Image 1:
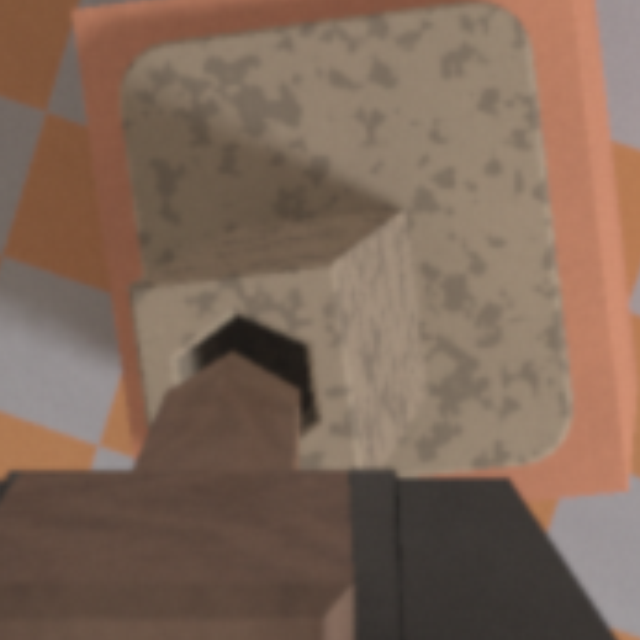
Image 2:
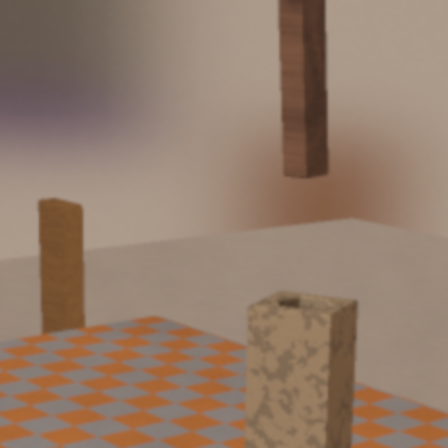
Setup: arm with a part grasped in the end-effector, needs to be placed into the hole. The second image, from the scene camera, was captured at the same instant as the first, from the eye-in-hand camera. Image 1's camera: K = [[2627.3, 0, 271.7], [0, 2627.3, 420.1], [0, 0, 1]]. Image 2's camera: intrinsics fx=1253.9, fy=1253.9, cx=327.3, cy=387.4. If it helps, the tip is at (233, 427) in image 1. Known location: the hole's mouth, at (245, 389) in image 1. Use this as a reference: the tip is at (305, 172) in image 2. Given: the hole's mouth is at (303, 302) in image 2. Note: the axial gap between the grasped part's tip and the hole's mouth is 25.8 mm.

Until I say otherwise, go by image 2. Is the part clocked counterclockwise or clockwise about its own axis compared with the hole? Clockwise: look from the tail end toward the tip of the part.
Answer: Clockwise

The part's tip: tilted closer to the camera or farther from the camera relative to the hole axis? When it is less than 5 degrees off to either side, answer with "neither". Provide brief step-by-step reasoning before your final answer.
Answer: If it were straight, the part would be seen about 83° from end-on
It's seen about 76° from end-on
Its tail end leans 83 - 76 = 7° closer to the camera, so its tip points farther from the camera
So: Farther

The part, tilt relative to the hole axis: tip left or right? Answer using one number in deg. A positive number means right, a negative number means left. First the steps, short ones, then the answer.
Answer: Tip at (305, 172)
20 mm back along its center line: (303, 64)
If it were straight, that would be at (309, 63)
The difference has a component of 6.2 px left
At about 5.47 px/mm, that's 6.2 / 5.47 = 1.1 mm
Its tail end leans asin(1.1 / 20) = 3° that way, so its tip points right
So: 3

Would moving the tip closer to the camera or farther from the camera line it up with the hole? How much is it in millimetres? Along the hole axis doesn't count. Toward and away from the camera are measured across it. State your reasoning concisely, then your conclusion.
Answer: Image 2: tip at (305, 172), hole at (303, 302)
Image 1: tip at (233, 427), hole at (245, 389)
Let g be the gap along the axis, d the offset away from image 2's camera, and s the offset to the right in image 2
s ≈ -0.5 mm
In image 2 it looks 24.4 mm out along the axis: 0.97 g + 0.23 d = 24.4
In image 1 it looks 2.2 mm out along the axis: 0.21 g + 0.95 d - 0.23 s = 2.2
Solving: g = 26.0 mm, d = -3.6 mm
So: Farther, 3.6 mm
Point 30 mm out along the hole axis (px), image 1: (169, 458)
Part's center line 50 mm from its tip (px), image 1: (194, 597)
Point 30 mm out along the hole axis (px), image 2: (309, 148)
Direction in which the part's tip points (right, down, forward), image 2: [0.02, 0.92, 0.40]
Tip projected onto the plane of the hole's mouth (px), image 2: (301, 306)
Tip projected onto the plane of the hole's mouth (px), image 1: (291, 372)
